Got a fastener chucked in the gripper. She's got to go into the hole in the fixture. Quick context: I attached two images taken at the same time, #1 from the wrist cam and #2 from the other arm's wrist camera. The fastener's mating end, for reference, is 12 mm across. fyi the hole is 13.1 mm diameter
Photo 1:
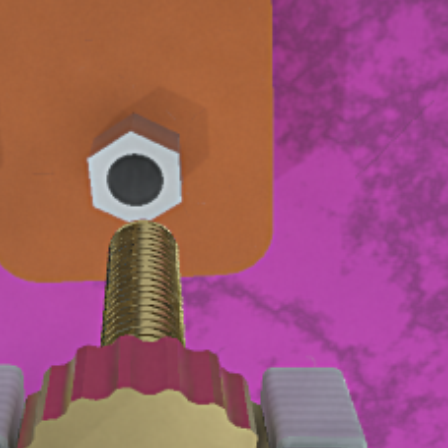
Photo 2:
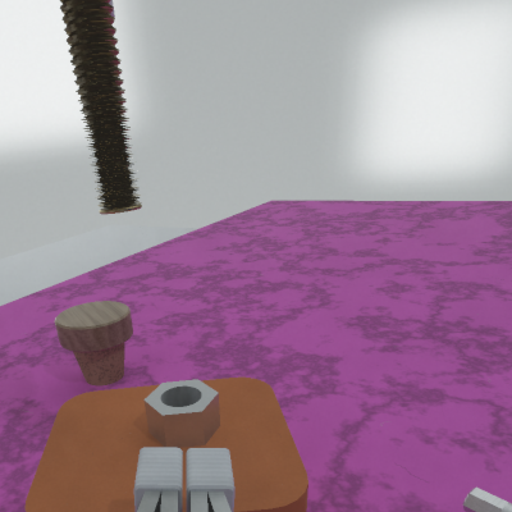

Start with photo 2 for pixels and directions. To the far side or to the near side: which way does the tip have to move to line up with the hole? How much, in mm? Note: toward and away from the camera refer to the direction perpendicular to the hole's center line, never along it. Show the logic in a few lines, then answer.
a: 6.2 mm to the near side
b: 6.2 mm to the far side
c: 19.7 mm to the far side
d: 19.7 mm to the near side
Photo 2: tip at (120, 210), hole at (181, 396)
Photo 1: tip at (143, 249), hole at (135, 180)
Let g be the gap along the axis, d the offset away from photo 2's camera, and s the offset to the right in photo 2
s ≈ -10.3 mm
In photo 2 it looks 50.5 mm out along the axis: 0.87 g + 0.5 d + 0.02 s = 50.5
In photo 1 it looks 3.1 mm across the axis (right is positive): 0.96 d + 0.28 s = 3.1
Solving: g = 54.7 mm, d = 6.2 mm
Final answer: a
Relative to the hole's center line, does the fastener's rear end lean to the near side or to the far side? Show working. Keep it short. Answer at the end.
If it were straight, the fastener would be seen about 82° from end-on
It's seen about 85° from end-on
Its rear end leans 85 - 82 = 3° to the far side, so its tip points to the near side
Final answer: far side
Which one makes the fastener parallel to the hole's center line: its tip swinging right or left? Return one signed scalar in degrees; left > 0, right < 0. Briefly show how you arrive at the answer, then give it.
Tip at (120, 210)
30 mm back along its center line: (97, 73)
If it were straight, that would be at (100, 72)
The difference has a component of 2.8 px left
At about 4.31 px/mm, that's 2.8 / 4.31 = 0.6 mm
Its rear end leans asin(0.6 / 30) = 1° that way, so its tip points right
Final answer: 1
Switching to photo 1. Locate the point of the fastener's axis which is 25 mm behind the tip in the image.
(142, 327)
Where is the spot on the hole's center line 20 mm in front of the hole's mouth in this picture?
(129, 218)
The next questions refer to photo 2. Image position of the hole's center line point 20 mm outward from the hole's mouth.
(174, 337)
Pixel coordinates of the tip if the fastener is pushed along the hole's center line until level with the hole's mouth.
(147, 390)
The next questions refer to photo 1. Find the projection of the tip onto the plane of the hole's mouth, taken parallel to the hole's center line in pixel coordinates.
(156, 134)
